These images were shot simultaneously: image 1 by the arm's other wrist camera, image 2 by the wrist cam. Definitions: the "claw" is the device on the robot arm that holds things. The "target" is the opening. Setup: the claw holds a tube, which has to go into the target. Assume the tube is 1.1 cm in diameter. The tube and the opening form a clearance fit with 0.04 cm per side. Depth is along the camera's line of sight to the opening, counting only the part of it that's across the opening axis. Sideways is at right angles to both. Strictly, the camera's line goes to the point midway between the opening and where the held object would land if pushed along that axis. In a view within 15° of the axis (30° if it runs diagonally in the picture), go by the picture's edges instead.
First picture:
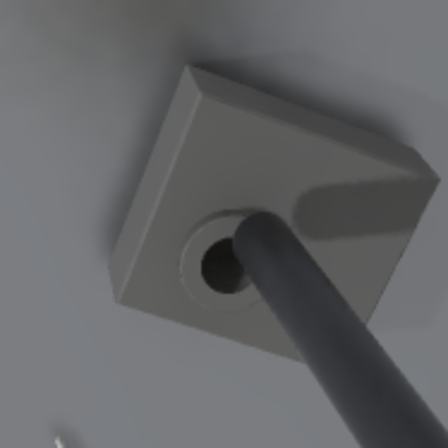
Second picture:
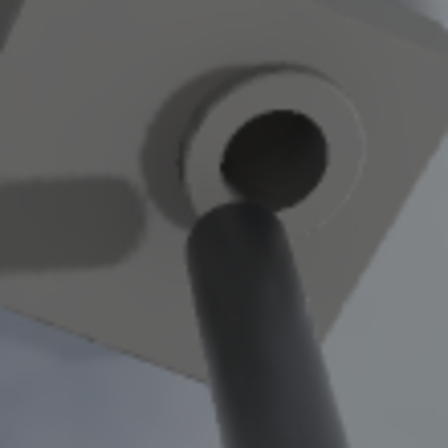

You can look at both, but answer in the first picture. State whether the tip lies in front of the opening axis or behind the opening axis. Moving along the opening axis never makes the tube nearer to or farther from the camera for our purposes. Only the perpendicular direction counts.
In front
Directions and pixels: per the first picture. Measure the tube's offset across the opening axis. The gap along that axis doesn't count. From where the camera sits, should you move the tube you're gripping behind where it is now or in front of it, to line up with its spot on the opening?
Behind
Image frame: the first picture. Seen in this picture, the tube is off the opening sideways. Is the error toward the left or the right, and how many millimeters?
Toward the right, 7.1 mm
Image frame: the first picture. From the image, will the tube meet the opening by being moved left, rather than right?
Yes
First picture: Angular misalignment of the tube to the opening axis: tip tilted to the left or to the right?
Left
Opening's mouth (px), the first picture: (230, 265)
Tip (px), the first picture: (260, 240)
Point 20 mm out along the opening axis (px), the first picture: (247, 306)
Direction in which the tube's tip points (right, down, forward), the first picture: [-0.14, -0.55, 0.83]
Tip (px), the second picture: (236, 249)
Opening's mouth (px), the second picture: (274, 161)
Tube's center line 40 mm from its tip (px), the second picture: (272, 399)
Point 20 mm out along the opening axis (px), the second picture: (310, 225)
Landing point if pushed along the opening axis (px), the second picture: (225, 226)
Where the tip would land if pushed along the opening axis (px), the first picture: (254, 227)
